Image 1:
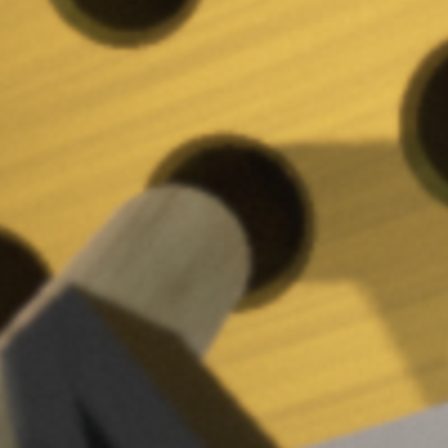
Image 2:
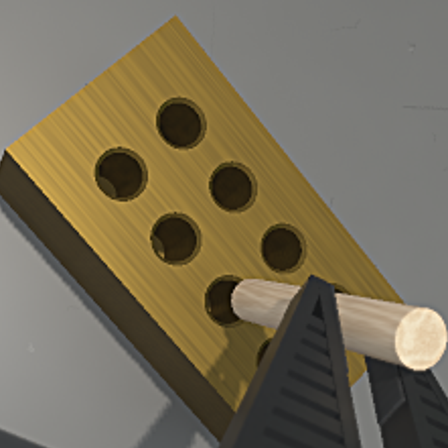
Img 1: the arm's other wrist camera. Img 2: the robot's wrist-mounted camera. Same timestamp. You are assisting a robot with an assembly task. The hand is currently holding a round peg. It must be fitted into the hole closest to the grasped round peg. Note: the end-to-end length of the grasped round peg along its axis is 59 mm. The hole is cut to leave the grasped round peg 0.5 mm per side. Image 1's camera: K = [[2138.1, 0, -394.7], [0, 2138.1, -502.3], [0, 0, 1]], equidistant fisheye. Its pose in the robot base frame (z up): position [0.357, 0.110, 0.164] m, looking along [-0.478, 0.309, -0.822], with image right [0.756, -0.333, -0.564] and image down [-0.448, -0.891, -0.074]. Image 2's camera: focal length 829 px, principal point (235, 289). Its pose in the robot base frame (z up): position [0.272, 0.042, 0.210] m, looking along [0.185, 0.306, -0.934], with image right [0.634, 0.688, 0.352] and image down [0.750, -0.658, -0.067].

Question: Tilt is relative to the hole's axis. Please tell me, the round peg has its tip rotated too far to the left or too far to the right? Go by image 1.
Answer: Too far to the left.
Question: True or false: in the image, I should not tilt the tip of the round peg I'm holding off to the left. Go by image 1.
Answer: True
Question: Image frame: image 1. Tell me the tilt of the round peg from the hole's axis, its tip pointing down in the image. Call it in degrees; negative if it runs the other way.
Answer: 0
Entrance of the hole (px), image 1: (226, 223)
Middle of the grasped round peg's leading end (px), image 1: (172, 261)
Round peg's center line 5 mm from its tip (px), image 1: (155, 284)
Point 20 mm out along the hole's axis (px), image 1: (109, 308)
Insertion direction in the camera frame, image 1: [0.56, 0.07, 0.82]
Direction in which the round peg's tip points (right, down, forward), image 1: [0.43, 0.08, 0.90]
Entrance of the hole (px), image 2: (229, 301)
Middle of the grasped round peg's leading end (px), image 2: (251, 299)
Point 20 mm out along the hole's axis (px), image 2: (264, 296)
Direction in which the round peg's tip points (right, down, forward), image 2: [-0.39, -0.08, 0.92]
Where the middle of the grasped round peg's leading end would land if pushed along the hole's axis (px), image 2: (232, 302)
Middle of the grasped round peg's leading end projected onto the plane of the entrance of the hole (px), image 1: (233, 216)
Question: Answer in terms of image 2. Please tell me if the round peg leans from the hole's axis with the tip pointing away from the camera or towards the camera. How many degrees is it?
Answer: Towards, 1°
